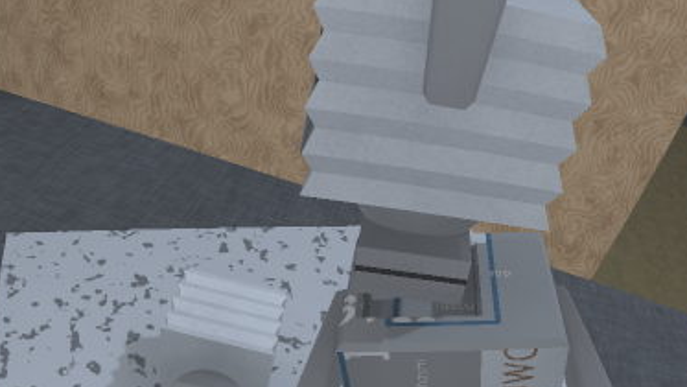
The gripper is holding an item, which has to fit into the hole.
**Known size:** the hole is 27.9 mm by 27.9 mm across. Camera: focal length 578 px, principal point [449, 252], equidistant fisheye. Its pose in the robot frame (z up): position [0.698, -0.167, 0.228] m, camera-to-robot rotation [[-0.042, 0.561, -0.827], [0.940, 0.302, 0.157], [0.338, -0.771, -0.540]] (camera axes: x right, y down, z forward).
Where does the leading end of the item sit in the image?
[408, 266]
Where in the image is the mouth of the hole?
[420, 276]
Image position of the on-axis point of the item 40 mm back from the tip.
[435, 120]
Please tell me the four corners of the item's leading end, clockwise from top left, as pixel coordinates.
[365, 231], [455, 243], [456, 305], [355, 291]
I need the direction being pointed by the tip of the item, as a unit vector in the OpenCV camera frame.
[-0.18, 0.78, 0.60]
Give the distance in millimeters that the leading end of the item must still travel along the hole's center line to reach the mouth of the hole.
4 mm
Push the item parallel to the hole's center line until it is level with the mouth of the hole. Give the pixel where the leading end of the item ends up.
[409, 278]
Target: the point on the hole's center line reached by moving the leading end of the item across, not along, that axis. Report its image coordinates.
[419, 264]
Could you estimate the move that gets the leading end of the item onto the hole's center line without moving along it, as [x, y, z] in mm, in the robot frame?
[-0.7, 2.4, 0.9]
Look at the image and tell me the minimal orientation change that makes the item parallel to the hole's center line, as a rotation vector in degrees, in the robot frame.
[12, -1, -1]
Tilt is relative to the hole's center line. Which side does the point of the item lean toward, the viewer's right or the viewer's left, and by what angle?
The viewer's left, 11°
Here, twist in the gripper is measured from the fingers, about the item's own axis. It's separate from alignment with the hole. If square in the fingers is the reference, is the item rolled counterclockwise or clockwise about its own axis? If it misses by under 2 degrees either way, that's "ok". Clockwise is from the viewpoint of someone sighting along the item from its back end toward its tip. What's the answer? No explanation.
ok
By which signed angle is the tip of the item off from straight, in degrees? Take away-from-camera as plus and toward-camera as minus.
+3°
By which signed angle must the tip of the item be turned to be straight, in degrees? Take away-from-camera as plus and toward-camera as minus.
-3°
